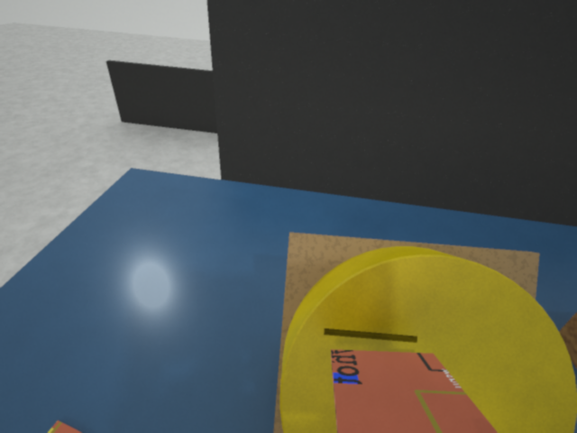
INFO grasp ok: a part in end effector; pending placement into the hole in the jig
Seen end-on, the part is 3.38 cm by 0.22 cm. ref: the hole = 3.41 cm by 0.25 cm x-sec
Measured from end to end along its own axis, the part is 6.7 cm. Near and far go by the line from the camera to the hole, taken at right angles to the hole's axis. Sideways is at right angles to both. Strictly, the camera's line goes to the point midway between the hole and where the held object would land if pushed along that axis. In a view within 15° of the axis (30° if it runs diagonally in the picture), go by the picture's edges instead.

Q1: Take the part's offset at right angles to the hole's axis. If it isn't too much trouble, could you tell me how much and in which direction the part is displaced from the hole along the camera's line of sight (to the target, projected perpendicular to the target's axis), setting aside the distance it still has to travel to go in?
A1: 3.1 mm away from the camera
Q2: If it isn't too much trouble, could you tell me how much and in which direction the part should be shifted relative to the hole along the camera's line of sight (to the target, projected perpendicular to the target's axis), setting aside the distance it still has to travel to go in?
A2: 3.1 mm toward the camera
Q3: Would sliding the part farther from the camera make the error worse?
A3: Yes
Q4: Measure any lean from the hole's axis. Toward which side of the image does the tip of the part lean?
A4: Right
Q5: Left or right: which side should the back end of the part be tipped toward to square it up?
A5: Right
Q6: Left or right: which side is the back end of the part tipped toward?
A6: Left
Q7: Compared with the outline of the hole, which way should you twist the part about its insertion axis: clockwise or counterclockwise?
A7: Twist it clockwise.
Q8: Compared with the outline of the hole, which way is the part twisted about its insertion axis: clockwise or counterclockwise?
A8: It's twisted counterclockwise.
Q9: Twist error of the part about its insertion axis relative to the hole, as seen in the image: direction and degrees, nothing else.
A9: counterclockwise 4°
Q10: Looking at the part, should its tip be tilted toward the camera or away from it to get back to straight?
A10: toward
